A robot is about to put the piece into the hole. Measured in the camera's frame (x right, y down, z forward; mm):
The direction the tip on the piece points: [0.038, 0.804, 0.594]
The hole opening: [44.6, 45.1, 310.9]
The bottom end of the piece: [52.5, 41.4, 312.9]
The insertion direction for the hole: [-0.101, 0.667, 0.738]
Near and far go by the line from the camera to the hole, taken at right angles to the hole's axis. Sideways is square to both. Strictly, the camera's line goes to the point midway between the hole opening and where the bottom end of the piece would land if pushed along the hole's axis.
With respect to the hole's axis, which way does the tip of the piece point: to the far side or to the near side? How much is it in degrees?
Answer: 8° to the near side
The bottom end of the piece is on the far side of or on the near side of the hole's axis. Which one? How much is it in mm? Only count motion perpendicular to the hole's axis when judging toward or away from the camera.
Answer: 6.8 mm to the far side
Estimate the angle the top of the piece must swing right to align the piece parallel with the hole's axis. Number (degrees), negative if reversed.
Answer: +12
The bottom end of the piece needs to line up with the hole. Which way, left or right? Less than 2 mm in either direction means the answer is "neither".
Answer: Left
